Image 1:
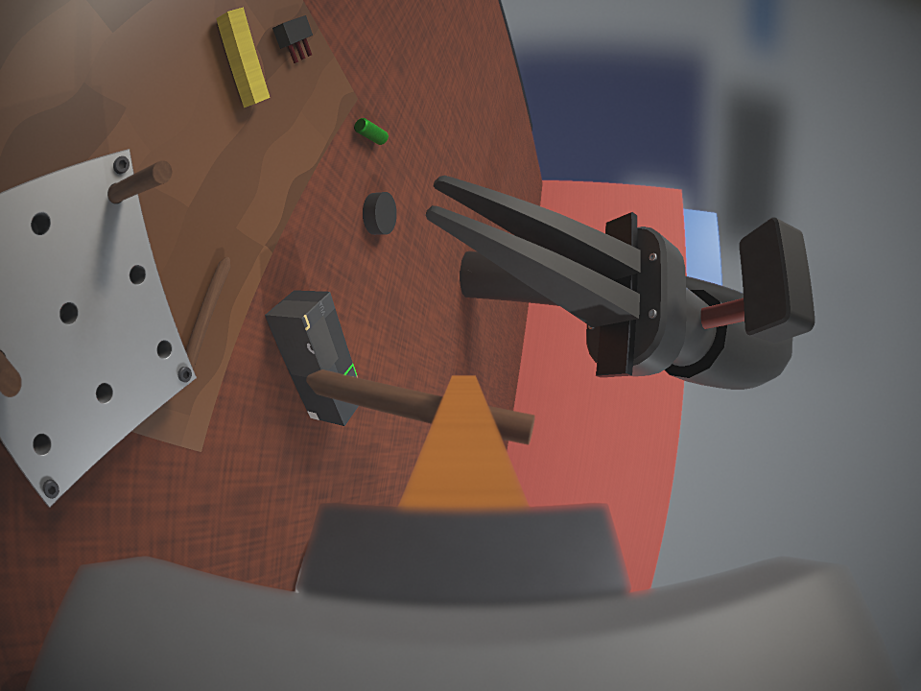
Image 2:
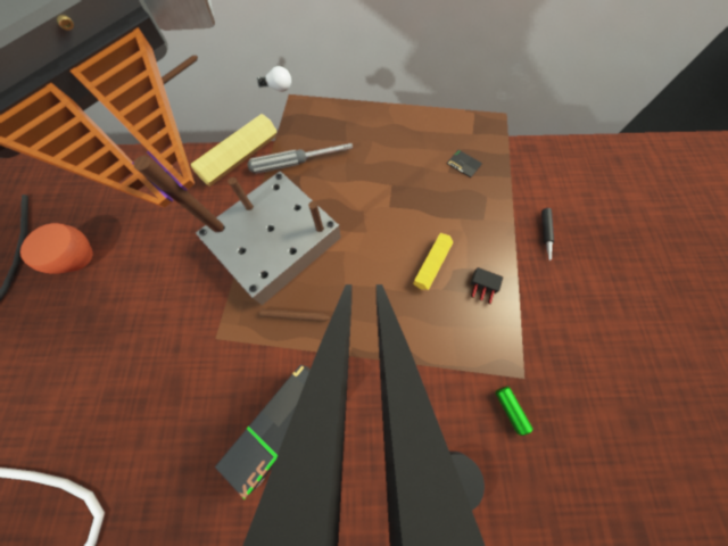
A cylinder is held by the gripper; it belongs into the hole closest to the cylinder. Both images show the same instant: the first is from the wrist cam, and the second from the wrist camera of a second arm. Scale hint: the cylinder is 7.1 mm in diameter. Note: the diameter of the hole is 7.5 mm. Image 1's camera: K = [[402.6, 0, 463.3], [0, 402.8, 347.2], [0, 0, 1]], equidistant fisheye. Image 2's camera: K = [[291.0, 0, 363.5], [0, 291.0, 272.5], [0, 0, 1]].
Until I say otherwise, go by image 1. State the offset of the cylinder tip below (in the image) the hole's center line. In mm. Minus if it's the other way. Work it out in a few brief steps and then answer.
Tip at [309, 379], hole at [164, 349]
Gap along the axis ≈ 81.3 mm
Pushed straight in, it lands at [167, 349]
Its miss has a component of 0.8 px up in the image
Scale that way ≈ 2.46 px/mm
Offset = 0.8 / 2.46 = 0.3 mm
Final answer: -0.3

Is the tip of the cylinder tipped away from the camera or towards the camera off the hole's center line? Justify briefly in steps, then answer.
If it were straight, the cylinder would be seen about 51° from end-on
It's seen about 54° from end-on
Its tail end leans 54 - 51 = 3° away from the camera, so its tip points towards the camera
Final answer: towards

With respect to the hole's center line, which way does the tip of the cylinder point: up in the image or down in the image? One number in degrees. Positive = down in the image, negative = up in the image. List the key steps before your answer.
Tip at [309, 379]
50 mm back along its center line: [479, 419]
If it were straight, that would be at [479, 408]
The difference has a component of 11.4 px down in the image
At about 4.25 px/mm, that's 11.4 / 4.25 = 2.7 mm
Its tail end leans asin(2.7 / 50) = 3° that way, so its tip points up in the image
Final answer: -3
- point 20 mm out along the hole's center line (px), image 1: [188, 355]
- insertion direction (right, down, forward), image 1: [-0.95, -0.10, 0.31]
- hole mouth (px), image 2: [264, 274]
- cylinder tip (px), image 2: [221, 230]
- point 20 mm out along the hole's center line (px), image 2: [256, 266]
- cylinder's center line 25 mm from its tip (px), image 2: [197, 209]
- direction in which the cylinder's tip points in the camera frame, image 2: [0.05, 0.30, 0.95]
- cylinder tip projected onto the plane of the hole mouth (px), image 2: [264, 275]
